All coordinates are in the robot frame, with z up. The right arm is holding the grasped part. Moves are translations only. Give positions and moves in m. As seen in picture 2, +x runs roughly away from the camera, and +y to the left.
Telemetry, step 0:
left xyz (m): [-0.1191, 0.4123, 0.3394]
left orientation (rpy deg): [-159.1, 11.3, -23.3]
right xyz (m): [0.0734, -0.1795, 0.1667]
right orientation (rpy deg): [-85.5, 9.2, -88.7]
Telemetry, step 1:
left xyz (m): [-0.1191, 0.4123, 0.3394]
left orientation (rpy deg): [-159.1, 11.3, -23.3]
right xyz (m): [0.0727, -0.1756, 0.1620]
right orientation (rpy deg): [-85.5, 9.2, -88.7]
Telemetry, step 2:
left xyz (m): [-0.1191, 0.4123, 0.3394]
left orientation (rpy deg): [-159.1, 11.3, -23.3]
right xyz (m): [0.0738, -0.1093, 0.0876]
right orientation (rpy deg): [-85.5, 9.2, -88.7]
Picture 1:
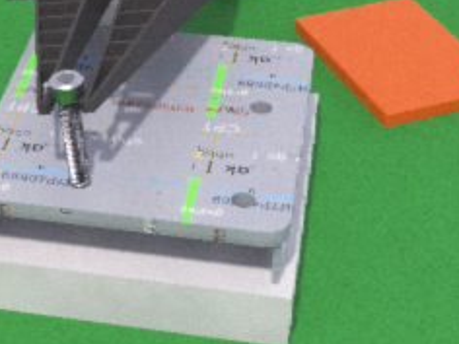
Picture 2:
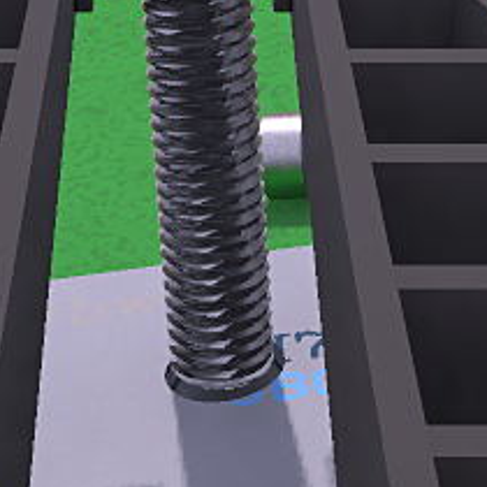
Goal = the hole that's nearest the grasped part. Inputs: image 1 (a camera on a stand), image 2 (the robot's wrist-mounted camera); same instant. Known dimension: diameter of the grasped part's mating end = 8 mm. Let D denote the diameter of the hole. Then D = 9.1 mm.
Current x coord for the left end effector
-0.1191
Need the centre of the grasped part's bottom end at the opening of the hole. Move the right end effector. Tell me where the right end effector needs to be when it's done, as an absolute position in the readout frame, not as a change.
[0.0739, -0.1094, 0.0871]
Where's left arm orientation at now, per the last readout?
[-159.1, 11.3, -23.3]
